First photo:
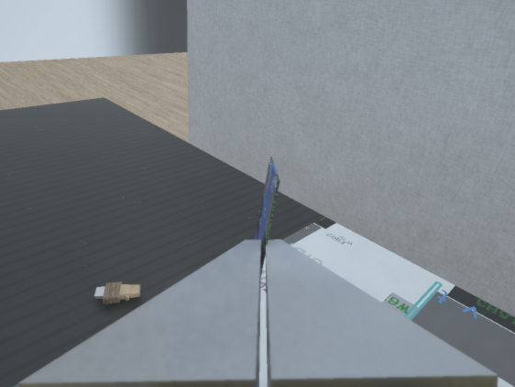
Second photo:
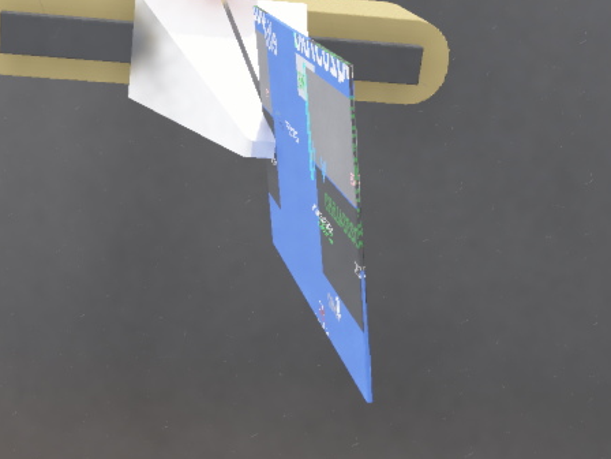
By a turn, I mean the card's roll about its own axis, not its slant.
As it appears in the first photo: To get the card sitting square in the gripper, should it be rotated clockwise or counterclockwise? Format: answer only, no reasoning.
Counterclockwise
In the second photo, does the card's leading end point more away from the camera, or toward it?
Toward
